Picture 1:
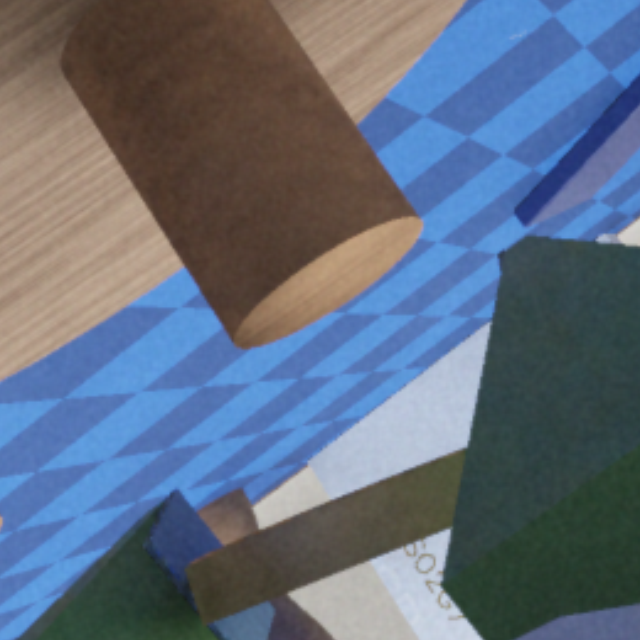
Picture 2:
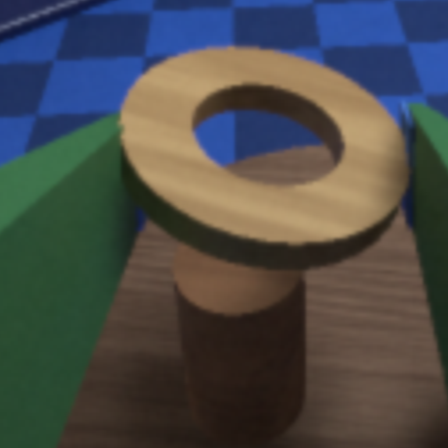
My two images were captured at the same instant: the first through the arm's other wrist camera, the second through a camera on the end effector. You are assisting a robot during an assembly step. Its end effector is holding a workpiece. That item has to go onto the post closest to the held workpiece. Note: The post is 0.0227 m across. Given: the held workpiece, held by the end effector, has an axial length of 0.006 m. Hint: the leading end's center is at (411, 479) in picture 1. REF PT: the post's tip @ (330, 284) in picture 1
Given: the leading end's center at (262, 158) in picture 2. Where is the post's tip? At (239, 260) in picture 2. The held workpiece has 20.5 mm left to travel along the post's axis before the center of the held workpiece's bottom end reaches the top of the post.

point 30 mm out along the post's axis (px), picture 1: (497, 536)
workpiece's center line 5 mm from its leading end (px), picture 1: (429, 527)
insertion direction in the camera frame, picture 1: [-0.56, -0.79, 0.25]
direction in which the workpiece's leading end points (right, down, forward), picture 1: [-0.36, -0.90, 0.23]
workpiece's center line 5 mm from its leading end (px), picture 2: (268, 135)
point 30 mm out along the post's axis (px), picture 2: (230, 122)
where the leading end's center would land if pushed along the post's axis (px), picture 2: (265, 249)
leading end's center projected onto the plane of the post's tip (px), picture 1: (302, 311)

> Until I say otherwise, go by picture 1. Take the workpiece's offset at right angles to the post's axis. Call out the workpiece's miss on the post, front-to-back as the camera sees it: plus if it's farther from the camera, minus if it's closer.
+3 mm

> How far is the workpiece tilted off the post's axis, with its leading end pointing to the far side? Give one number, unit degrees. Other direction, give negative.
-3

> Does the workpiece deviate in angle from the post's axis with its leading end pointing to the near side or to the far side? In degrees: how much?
near side, 3°

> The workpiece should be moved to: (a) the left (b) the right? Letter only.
b

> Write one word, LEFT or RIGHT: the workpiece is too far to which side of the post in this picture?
LEFT

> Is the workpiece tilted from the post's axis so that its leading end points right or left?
right

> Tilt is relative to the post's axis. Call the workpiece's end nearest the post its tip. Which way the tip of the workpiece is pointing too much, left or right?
It points too much to the right.
